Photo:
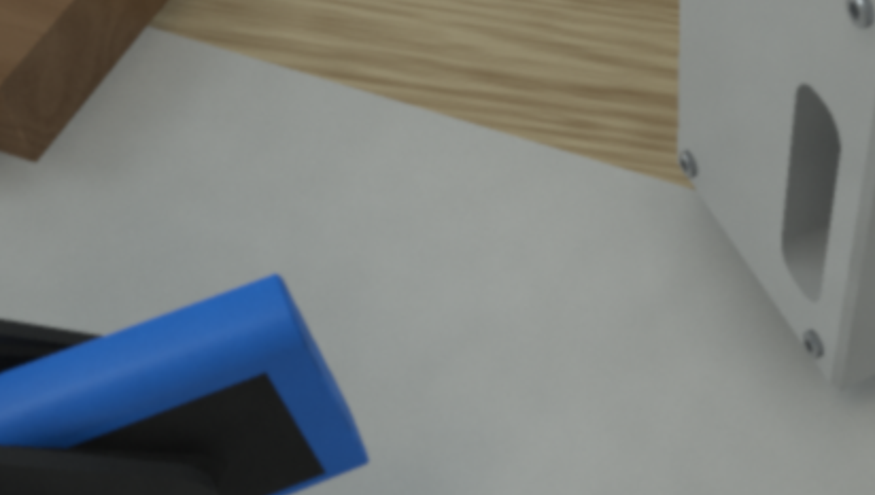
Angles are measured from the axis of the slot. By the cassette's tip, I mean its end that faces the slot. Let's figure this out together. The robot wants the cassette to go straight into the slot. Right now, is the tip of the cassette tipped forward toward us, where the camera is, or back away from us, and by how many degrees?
Forward toward us, 7 degrees.

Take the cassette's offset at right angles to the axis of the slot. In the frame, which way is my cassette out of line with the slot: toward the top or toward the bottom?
top

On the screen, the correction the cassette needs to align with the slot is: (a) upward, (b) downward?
(b) downward
